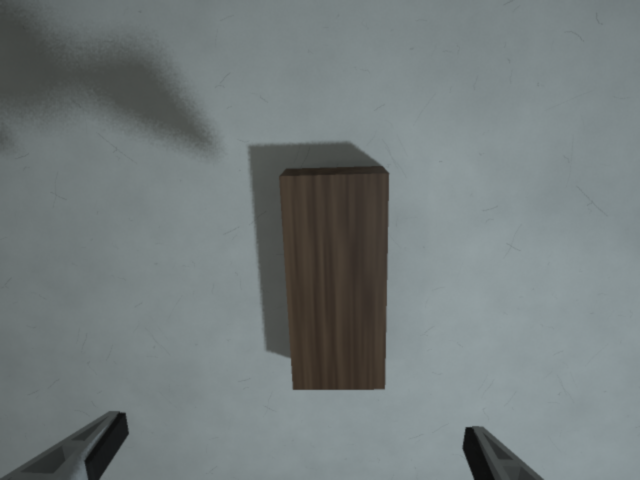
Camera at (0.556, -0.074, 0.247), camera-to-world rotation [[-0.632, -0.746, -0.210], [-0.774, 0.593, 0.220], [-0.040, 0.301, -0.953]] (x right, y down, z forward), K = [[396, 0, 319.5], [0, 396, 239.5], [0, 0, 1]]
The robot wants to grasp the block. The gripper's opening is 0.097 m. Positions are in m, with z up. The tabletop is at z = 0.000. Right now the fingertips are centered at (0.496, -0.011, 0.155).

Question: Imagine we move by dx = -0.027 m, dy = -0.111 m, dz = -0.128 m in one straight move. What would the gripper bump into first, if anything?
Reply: Nothing
